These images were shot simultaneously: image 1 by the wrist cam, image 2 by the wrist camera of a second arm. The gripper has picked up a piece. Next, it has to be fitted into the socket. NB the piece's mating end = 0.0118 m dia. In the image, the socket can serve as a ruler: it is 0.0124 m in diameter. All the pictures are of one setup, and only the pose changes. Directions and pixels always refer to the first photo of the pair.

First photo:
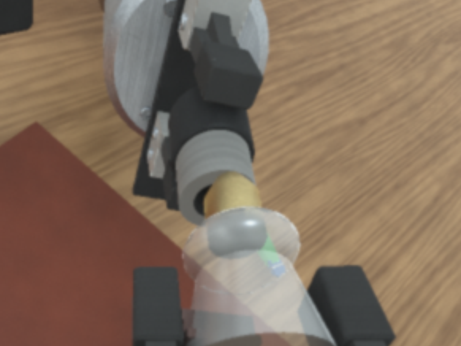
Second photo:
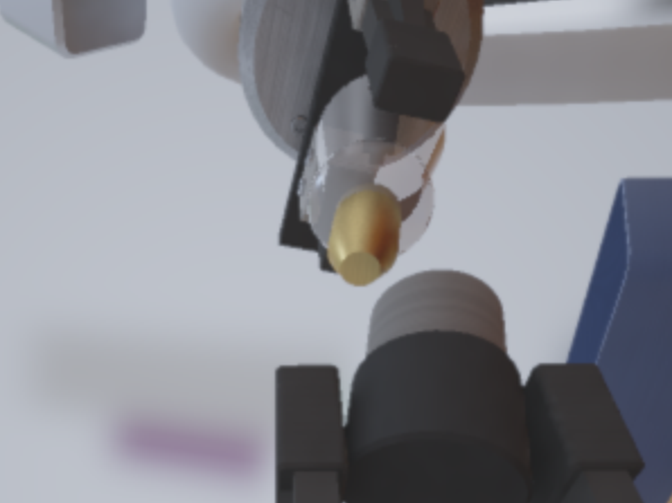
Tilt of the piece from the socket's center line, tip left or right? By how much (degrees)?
0.0°

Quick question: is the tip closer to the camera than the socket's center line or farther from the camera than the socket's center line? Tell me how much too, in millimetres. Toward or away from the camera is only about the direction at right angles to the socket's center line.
12.8 mm closer

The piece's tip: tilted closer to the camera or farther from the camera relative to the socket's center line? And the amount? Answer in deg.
0.0°
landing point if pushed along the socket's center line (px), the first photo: [225, 158]

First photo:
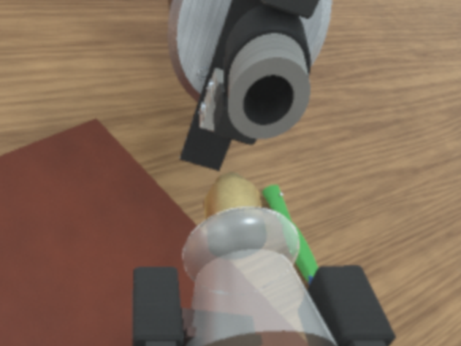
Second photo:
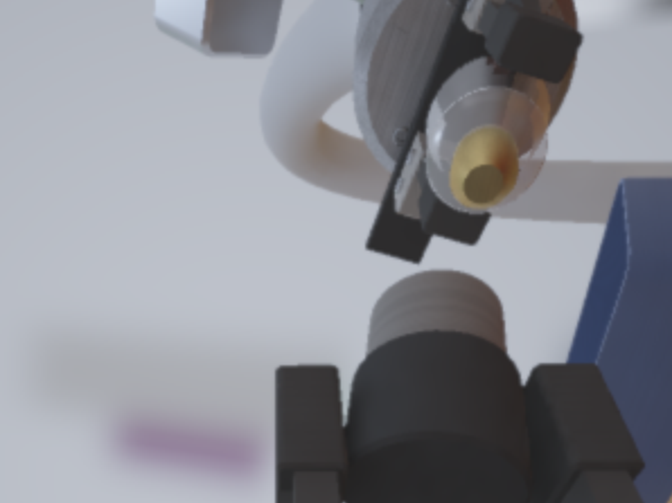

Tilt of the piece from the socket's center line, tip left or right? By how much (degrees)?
6.6° left

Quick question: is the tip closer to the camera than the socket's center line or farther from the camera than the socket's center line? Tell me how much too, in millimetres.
2.3 mm farther

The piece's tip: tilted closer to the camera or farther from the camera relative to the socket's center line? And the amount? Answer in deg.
9.4° closer
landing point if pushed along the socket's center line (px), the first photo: [230, 116]
